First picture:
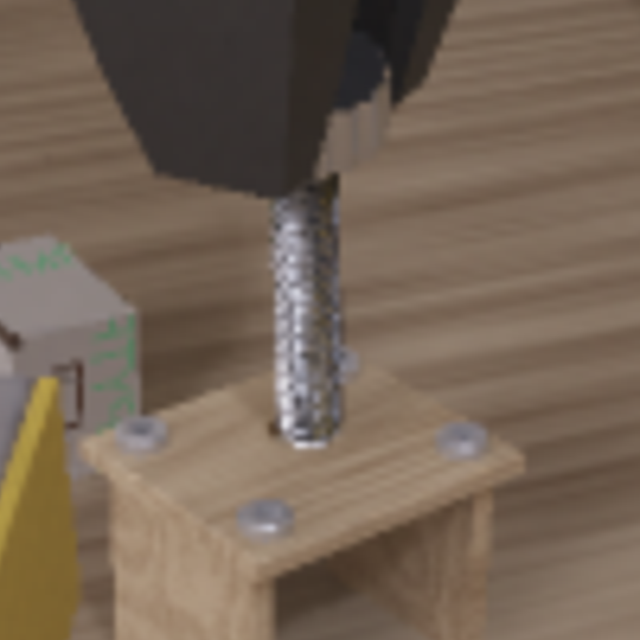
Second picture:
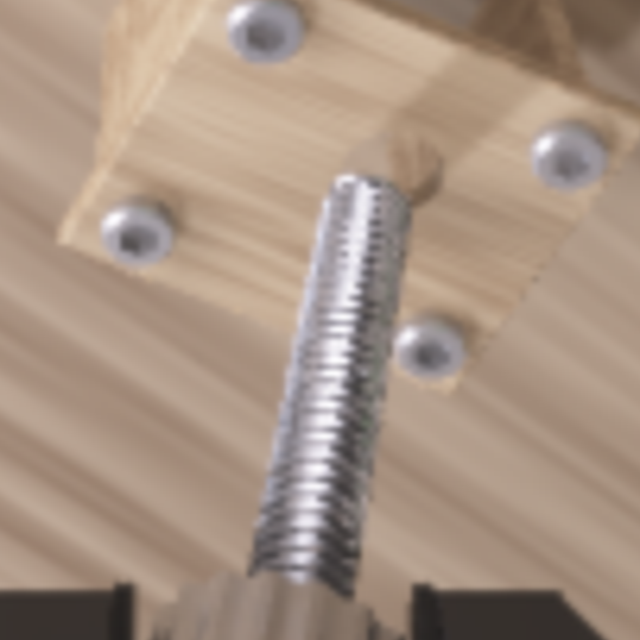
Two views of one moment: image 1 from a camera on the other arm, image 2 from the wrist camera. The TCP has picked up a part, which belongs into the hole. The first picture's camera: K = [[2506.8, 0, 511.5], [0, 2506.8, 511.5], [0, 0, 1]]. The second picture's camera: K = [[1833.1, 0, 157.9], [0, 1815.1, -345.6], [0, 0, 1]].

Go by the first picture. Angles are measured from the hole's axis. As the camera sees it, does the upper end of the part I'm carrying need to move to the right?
Yes
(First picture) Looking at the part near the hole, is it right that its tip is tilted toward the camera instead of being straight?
No
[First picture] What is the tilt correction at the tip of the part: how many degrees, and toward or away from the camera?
14° toward the camera
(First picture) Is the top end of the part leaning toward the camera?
Yes
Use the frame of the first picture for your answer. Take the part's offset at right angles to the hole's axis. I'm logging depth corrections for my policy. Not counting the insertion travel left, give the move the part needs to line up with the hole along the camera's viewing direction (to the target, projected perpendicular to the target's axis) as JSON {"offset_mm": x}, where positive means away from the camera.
{"offset_mm": 3}
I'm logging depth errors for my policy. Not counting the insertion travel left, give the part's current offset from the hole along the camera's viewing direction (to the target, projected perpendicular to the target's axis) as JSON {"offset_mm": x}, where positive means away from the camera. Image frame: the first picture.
{"offset_mm": -3}
